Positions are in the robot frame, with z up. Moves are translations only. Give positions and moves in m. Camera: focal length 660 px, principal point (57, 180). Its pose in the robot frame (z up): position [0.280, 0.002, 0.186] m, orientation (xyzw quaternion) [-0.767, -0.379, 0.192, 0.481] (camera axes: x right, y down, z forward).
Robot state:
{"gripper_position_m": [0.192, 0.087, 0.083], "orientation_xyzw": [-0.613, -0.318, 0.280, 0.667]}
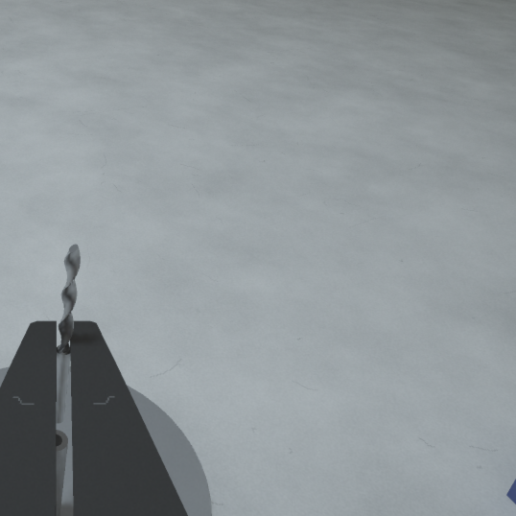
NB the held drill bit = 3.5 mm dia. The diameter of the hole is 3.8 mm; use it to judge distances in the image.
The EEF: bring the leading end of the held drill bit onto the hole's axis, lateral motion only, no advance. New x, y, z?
[0.192, 0.087, 0.083]
